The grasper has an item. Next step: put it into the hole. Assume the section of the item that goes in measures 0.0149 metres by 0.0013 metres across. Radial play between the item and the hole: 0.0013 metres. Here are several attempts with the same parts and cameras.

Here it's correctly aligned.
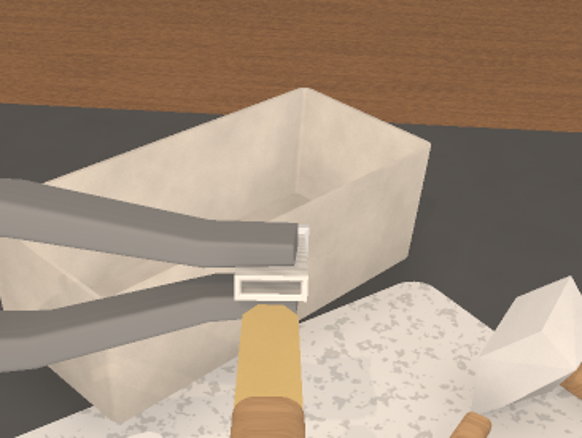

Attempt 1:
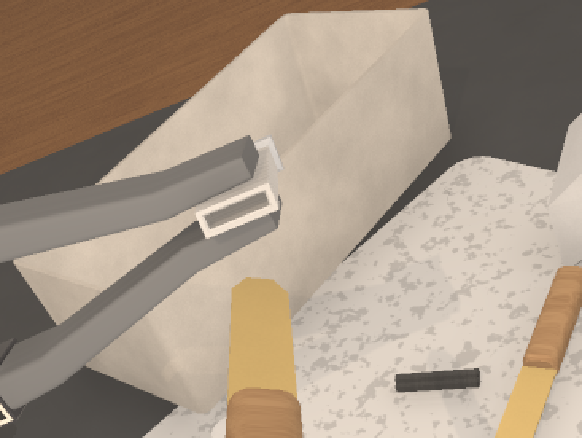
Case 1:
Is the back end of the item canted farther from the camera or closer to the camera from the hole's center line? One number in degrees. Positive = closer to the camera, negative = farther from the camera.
-3.0

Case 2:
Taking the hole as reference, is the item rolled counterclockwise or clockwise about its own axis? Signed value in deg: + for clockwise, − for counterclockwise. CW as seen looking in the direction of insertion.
28.2

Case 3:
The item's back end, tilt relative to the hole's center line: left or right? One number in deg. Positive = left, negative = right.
-1.3

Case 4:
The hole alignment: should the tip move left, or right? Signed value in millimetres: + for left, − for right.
7.1

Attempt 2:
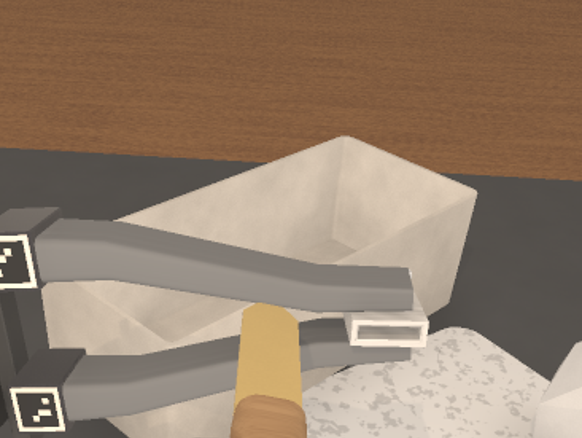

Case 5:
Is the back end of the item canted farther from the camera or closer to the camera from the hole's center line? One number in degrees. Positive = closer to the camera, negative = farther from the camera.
-2.9

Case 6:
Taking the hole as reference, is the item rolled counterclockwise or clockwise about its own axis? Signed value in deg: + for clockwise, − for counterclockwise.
10.6

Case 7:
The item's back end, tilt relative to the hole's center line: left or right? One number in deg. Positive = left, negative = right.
1.5

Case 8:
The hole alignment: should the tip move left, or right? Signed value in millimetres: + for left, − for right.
-30.6

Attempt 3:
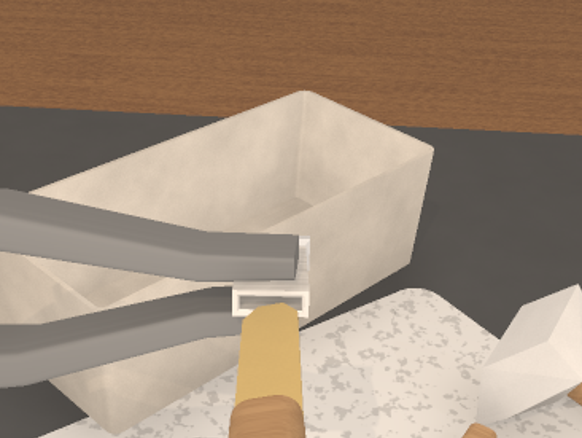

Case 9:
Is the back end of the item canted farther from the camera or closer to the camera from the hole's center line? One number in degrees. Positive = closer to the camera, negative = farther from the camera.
0.0

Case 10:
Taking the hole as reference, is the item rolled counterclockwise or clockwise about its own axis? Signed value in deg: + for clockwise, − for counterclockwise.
-11.5

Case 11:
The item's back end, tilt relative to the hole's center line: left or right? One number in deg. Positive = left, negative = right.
0.0

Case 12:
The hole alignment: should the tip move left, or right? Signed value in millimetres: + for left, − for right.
0.0
